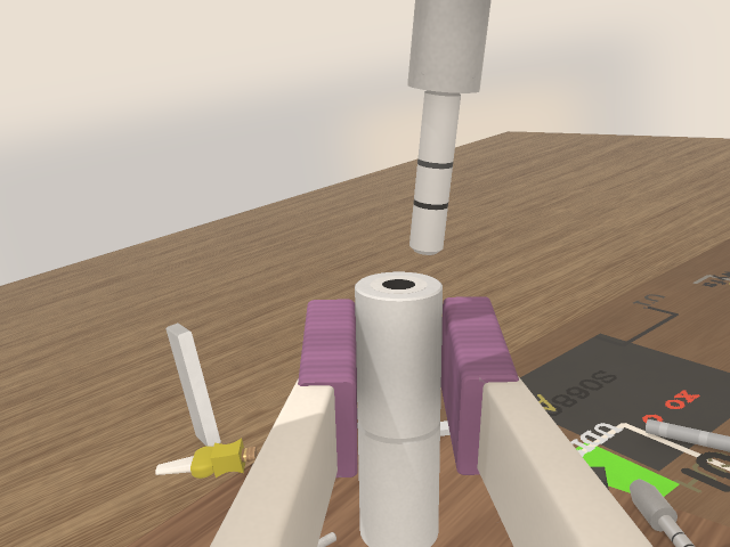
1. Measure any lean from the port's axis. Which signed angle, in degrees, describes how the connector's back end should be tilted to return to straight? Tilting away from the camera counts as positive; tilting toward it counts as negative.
+3°
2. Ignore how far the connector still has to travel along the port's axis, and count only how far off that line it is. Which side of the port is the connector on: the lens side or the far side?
the lens side
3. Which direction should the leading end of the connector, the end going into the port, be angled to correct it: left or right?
right
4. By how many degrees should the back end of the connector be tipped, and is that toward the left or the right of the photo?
5°, toward the left.
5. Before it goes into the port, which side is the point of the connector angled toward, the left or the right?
It's angled toward the left.
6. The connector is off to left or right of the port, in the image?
Right
